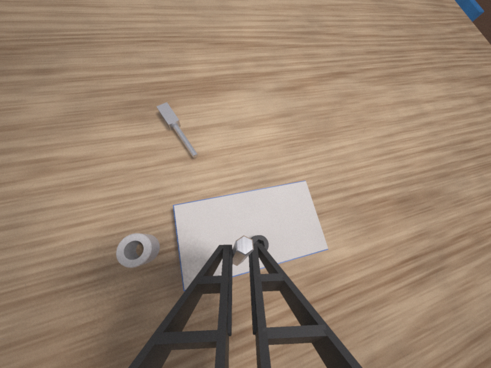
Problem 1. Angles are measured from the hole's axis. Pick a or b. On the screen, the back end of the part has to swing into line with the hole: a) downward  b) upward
a
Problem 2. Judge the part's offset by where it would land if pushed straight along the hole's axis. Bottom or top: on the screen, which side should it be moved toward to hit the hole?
top
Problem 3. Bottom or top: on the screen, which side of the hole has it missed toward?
bottom
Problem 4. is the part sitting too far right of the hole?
no
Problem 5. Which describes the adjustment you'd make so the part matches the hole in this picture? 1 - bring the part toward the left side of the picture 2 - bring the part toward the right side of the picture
2
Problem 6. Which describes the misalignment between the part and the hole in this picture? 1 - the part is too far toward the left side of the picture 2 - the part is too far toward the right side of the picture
1
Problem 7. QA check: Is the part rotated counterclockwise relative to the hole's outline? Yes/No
No
